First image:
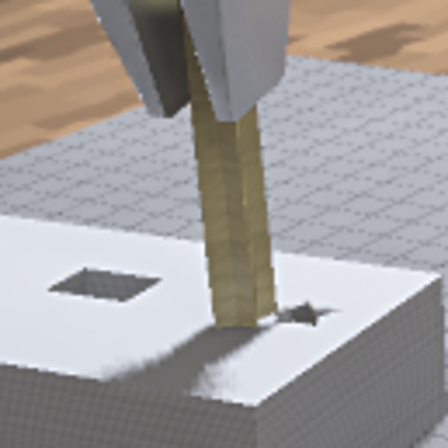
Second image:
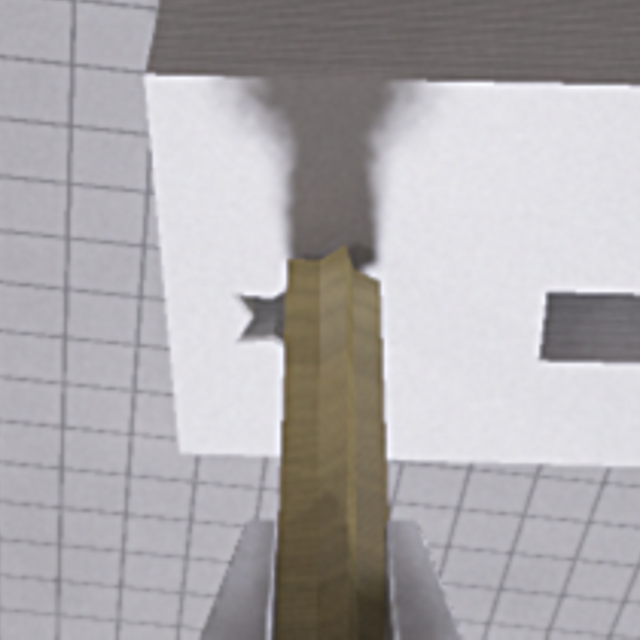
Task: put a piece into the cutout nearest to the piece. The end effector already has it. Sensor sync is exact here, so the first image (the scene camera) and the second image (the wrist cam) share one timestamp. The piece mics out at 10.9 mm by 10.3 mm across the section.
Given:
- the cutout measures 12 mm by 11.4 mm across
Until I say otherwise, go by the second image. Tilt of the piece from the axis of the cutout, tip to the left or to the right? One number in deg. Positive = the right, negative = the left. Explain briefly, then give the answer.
Tip at (329, 280)
30 mm back along its center line: (328, 523)
If it were straight, that would be at (317, 528)
The difference has a component of 10.6 px to the right
At about 10.72 px/mm, that's 10.6 / 10.72 = 1.0 mm
Its tail end leans asin(1.0 / 30) = 2° that way, so its tip points to the left
Answer: -2

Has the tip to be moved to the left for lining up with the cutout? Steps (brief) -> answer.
Tip at (329, 280), cutout at (282, 320)
Gap along the axis ≈ 1.5 mm
Pushed straight in, it lands at (329, 269)
Its miss has a component of 43.7 px to the right
Scale that way ≈ 8.9 px/mm
Offset = 43.7 / 8.9 = 4.9 mm
Answer: Yes

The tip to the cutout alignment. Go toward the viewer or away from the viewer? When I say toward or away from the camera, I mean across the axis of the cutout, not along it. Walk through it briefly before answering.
The second image: tip at (329, 280), cutout at (282, 320)
The first image: tip at (242, 317), cutout at (298, 313)
Let g be the gap along the axis, d the offset away from the second image's camera, and s the offset to the right in the second image
s ≈ 4.9 mm
In the second image it looks -4.6 mm out along the axis: 0.77 g + 0.64 d - 0.01 s = -4.6
In the first image it looks -9.0 mm across the axis (right is positive): 0.55 d - 0.83 s = -9.0
Solving: g = 1.5 mm, d = -9.0 mm
Answer: Away
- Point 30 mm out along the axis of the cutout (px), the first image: (289, 134)
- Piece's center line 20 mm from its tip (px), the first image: (229, 197)
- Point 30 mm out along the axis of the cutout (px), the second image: (263, 564)
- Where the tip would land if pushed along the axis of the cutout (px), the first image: (243, 326)
